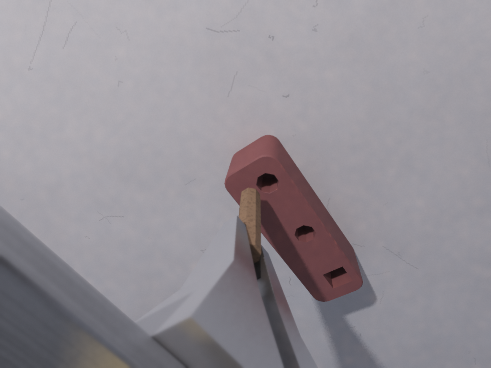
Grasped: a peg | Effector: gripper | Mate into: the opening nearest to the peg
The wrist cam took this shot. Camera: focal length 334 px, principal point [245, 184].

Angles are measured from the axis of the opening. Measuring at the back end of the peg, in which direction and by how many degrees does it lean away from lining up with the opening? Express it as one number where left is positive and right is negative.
-3°
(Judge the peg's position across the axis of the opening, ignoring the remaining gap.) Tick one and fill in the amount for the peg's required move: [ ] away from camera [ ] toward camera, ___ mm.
Toward camera, 3.8 mm
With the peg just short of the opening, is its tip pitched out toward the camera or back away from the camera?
Back away from the camera
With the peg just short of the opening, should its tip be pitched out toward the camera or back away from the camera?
Out toward the camera
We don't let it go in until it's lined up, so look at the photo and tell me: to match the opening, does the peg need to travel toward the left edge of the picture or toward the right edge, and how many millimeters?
Toward the right edge, 7.9 mm
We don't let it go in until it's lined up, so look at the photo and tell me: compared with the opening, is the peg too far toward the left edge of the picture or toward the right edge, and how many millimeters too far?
Toward the left edge, 7.9 mm
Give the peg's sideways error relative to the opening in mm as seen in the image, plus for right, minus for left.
-7.9 mm
